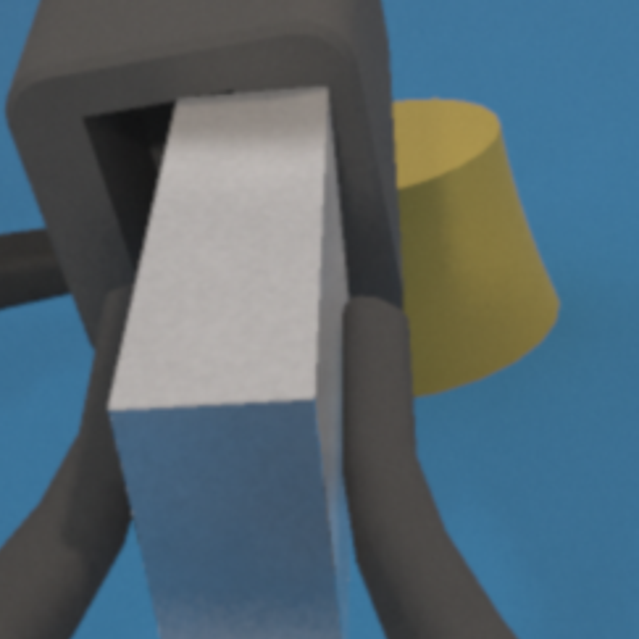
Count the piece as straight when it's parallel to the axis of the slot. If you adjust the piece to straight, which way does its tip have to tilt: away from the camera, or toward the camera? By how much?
Toward the camera, 3 degrees

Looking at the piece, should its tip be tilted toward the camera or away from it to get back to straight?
toward

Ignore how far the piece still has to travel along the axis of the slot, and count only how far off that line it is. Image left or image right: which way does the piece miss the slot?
Image right

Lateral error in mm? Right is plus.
6.9 mm

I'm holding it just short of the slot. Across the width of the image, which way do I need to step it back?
To the left.

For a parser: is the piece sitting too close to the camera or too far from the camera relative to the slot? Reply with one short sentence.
It is too close to the camera.

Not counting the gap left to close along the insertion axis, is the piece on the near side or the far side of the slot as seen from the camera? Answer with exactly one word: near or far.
near

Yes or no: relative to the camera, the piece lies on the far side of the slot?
No

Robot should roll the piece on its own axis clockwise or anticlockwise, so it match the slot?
anticlockwise

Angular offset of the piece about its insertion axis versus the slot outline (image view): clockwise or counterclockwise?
clockwise

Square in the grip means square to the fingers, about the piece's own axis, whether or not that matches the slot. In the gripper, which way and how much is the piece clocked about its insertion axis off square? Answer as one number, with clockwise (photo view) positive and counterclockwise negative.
-10°

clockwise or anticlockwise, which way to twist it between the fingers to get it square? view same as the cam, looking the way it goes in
clockwise
